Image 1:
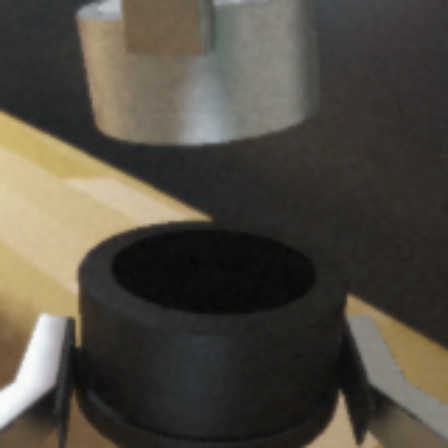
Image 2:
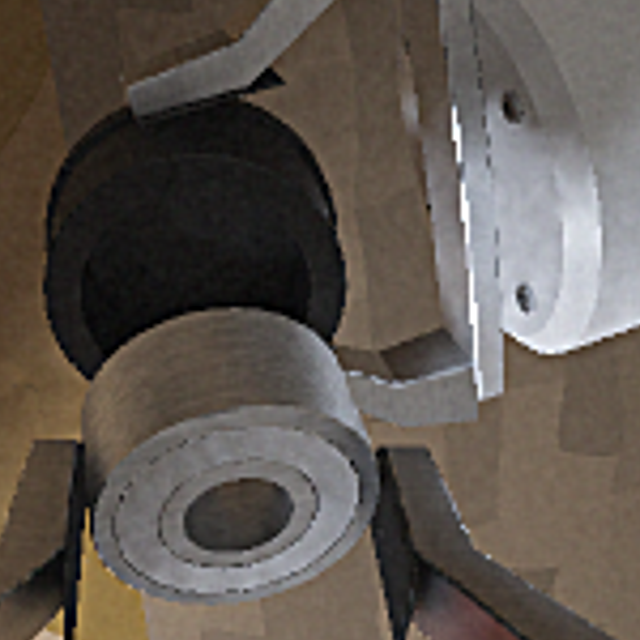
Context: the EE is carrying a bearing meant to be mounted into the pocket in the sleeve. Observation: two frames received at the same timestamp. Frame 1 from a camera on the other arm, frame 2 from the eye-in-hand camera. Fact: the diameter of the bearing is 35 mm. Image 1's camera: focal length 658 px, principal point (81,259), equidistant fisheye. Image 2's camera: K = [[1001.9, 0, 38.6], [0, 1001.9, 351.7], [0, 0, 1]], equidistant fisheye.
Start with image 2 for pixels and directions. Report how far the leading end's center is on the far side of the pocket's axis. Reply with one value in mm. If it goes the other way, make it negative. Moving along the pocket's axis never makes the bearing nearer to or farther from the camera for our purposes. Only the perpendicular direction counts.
1.7
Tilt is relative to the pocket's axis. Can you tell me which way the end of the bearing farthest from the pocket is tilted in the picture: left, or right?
Right
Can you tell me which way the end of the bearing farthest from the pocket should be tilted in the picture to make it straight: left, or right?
Left
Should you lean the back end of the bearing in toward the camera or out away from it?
toward
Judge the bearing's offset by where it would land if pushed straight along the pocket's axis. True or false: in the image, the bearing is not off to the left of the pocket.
True
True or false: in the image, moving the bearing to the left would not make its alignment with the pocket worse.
True
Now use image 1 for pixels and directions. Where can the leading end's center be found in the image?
(207,105)
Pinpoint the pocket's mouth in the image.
(213,265)
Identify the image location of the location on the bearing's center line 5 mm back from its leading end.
(203,74)
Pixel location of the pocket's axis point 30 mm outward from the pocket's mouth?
(218,89)
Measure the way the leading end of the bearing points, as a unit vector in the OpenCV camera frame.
[0.17, 0.87, 0.47]
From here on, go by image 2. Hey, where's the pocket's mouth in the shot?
(195,297)
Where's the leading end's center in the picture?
(214,416)
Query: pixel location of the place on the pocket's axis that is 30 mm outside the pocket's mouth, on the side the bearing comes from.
(204,418)
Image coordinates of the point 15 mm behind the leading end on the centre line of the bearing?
(235,502)
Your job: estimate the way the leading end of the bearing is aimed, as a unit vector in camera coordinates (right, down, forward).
[-0.04, -0.63, 0.78]
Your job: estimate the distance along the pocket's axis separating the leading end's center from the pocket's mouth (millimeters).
27.6 mm
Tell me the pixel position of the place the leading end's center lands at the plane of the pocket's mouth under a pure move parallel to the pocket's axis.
(205,306)
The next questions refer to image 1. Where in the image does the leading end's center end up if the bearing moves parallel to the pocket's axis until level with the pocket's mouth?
(203,268)
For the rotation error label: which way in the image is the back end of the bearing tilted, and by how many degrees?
Left, 7°
